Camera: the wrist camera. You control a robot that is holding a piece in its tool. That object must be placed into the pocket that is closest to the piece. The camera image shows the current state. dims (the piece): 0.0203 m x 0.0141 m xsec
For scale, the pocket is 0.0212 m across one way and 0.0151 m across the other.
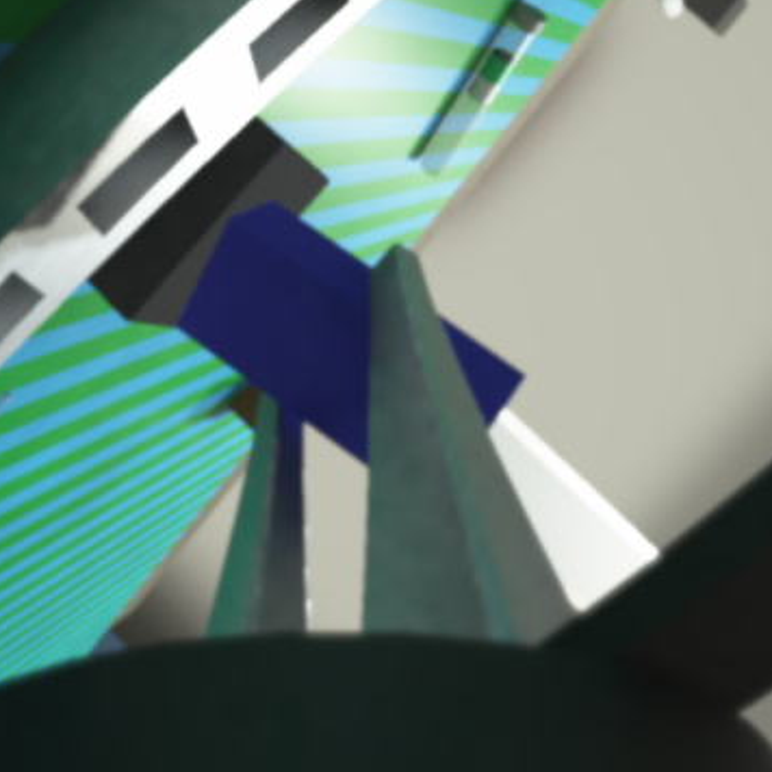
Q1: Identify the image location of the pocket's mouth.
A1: [141, 172]
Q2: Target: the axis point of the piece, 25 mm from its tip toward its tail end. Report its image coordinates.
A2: [357, 356]
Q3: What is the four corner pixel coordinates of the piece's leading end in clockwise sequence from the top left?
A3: [229, 216], [272, 198], [219, 302], [174, 326]
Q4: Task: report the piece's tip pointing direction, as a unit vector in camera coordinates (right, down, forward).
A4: [-0.80, -0.57, 0.15]
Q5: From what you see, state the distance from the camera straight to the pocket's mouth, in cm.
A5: 15.5 cm
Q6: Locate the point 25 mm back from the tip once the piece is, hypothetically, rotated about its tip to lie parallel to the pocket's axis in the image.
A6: [342, 374]
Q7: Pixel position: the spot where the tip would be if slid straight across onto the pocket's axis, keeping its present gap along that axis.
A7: [214, 241]
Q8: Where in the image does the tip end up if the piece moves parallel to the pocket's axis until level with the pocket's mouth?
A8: [154, 196]
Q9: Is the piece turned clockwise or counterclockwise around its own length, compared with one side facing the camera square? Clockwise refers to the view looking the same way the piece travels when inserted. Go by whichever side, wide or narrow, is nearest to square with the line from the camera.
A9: Counterclockwise
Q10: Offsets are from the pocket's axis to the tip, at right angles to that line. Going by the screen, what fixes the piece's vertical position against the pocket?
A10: Bring it higher
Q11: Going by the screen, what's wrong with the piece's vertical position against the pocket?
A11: It's low
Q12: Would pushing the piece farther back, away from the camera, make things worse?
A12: Yes
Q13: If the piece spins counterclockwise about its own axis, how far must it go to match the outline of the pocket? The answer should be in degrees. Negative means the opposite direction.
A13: -35
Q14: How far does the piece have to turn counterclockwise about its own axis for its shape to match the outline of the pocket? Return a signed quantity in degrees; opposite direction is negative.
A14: -35
